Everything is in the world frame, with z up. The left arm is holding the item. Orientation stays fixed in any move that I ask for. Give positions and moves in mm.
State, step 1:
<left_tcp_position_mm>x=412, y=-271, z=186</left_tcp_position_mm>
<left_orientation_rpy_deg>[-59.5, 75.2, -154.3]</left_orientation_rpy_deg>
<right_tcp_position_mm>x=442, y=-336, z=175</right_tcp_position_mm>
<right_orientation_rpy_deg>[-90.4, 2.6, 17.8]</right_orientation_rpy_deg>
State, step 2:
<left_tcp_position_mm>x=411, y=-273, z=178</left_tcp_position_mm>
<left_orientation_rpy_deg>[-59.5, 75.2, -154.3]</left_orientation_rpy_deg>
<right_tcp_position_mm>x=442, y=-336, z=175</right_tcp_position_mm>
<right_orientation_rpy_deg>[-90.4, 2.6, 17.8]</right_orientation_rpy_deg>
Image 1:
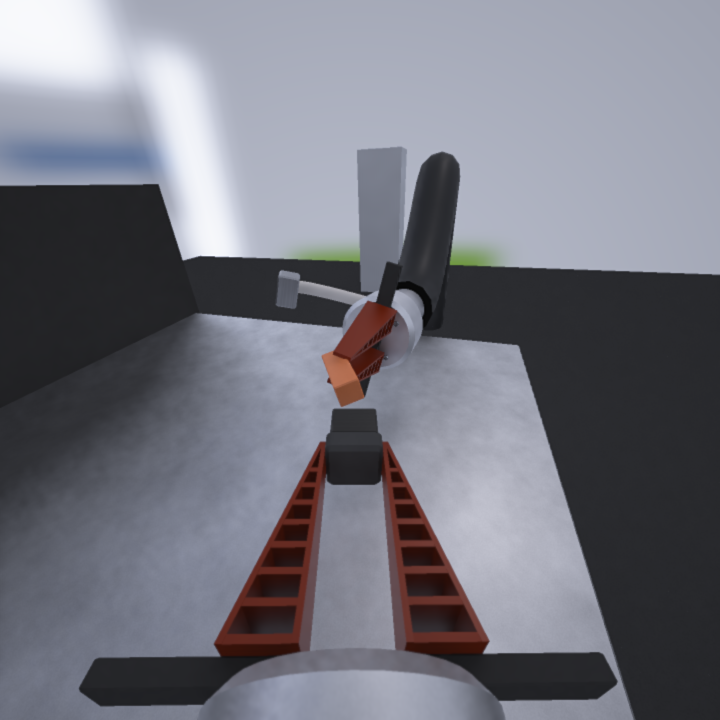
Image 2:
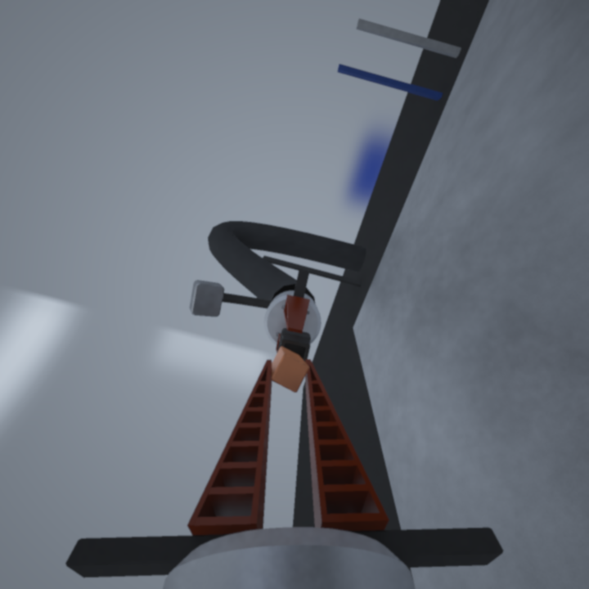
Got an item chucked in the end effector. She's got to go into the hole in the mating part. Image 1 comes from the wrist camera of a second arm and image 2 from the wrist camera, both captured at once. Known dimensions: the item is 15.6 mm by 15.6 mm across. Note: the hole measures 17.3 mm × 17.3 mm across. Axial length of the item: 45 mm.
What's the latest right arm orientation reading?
[-90.4, 2.6, 17.8]
